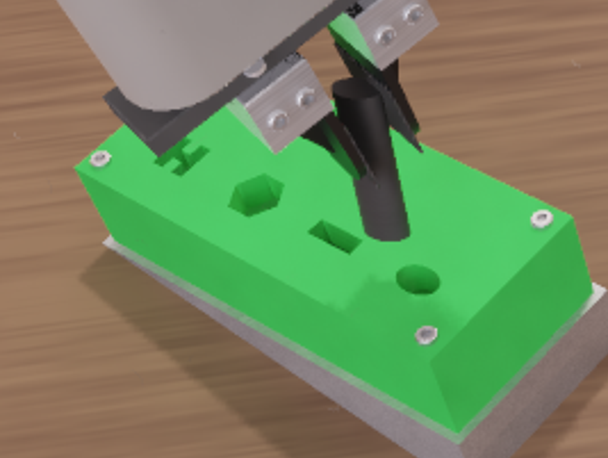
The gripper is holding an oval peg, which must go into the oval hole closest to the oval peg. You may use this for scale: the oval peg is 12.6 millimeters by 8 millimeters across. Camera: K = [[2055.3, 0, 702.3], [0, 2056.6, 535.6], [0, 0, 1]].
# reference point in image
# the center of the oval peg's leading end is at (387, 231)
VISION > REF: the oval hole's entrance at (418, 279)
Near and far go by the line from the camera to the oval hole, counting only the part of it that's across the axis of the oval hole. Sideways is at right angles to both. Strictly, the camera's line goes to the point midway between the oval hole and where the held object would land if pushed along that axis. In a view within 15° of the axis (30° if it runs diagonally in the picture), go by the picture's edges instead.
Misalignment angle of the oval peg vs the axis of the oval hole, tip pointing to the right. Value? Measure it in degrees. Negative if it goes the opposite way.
-7
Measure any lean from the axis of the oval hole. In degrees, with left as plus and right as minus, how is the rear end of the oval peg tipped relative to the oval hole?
-7°
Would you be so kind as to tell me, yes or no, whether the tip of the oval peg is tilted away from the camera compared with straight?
No
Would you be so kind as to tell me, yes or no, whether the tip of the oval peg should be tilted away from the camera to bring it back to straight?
Yes
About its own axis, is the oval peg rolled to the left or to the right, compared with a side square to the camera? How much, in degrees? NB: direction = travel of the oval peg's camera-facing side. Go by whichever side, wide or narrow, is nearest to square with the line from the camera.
34° left
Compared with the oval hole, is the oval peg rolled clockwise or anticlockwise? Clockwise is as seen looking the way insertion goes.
anticlockwise
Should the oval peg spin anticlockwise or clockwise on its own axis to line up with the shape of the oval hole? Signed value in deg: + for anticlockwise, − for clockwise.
-18
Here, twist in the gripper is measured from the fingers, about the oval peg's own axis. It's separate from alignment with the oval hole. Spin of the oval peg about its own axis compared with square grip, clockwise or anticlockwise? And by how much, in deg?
32° anticlockwise
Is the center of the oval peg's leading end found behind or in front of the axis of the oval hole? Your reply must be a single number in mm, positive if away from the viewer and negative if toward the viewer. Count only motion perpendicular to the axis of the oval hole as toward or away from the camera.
5
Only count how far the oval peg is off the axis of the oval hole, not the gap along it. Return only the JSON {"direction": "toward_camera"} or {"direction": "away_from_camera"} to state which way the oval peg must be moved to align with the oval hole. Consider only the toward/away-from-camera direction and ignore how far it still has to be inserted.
{"direction": "toward_camera"}
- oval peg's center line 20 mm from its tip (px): (373, 165)
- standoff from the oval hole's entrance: 15 mm
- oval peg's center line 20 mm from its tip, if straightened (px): (364, 173)
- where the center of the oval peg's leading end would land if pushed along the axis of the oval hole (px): (402, 271)
